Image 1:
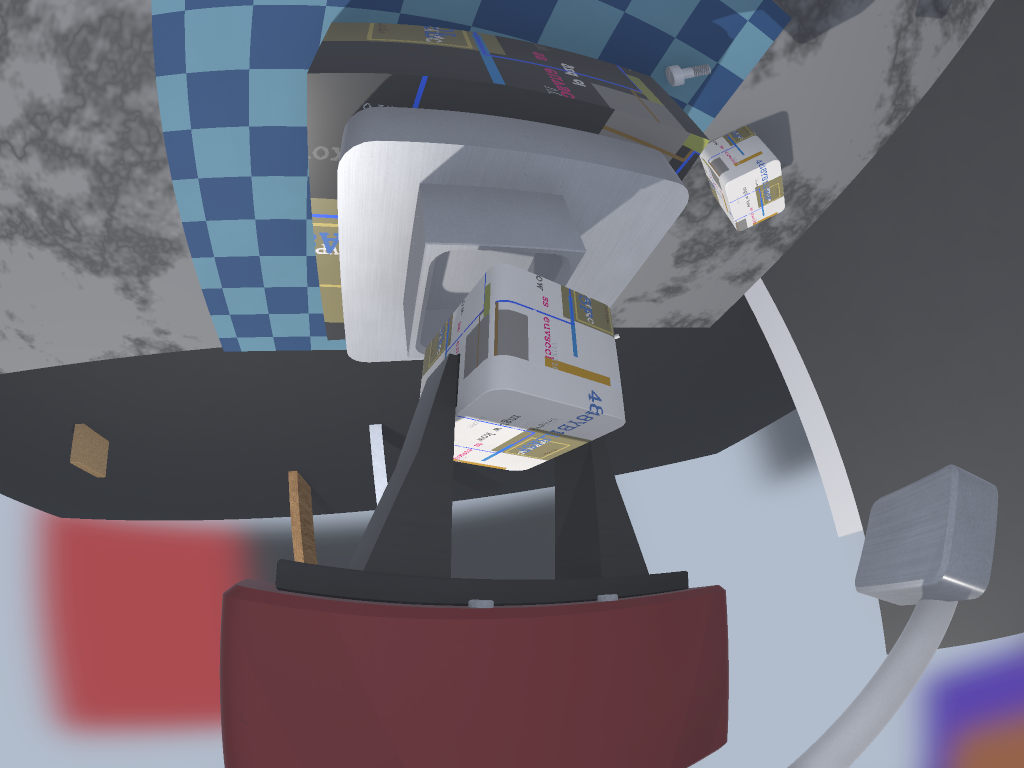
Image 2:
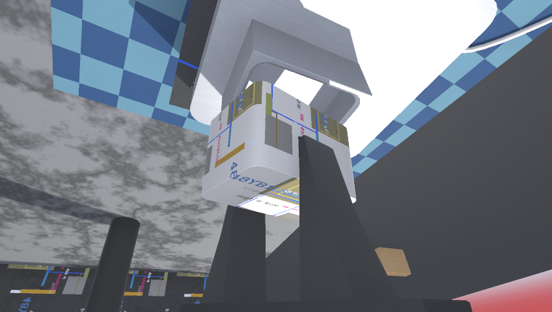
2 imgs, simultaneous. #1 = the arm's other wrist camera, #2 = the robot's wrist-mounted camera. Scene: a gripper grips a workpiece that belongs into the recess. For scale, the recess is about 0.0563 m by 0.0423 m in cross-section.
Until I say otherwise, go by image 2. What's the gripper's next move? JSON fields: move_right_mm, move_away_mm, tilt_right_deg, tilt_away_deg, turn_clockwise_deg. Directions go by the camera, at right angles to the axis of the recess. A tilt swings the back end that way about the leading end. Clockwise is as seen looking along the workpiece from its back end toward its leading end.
{"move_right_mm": 7.4, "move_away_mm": 7.9, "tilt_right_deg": 6, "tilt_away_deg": -10, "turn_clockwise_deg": -15}
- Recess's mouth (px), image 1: (486, 310)
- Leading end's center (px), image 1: (511, 332)
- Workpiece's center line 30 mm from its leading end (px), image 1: (511, 421)
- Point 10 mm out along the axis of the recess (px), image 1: (491, 333)
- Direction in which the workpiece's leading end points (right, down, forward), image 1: [0.00, -0.89, 0.46]
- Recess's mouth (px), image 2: (293, 113)
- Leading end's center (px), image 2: (280, 127)
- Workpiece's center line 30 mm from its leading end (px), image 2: (280, 186)
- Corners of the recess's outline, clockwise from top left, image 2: (258, 62), (361, 99), (318, 149), (229, 126)
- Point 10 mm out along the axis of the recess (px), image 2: (295, 127)
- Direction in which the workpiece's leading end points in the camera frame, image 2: [0.00, -0.89, 0.46]
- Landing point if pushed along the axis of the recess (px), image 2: (277, 104)
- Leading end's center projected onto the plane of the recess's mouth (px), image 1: (501, 291)
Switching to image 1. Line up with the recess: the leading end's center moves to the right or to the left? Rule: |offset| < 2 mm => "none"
Left
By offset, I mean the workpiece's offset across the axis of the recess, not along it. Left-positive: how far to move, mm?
6.4 mm
